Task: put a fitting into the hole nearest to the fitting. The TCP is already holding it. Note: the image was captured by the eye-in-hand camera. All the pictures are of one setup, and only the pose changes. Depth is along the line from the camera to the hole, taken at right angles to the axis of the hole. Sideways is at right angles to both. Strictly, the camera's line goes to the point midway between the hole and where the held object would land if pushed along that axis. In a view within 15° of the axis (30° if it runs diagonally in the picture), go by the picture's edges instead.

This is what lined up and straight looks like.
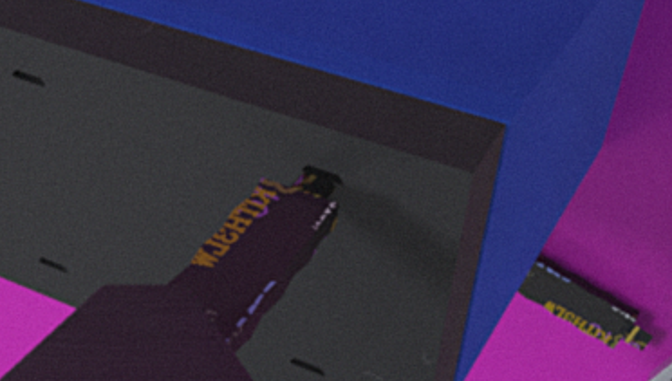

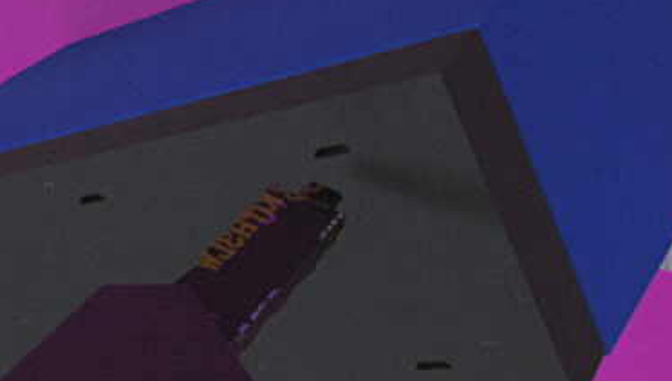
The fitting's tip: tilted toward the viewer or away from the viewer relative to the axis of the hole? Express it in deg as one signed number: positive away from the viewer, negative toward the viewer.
+1
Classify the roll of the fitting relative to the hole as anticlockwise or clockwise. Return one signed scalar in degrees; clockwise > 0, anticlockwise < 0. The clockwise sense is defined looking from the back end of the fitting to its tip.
+33
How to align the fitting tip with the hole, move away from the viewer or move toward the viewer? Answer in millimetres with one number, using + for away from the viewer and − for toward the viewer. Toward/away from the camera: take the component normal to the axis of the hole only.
-1
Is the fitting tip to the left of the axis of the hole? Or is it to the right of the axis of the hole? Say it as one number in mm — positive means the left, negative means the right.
-2
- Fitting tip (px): (326, 189)
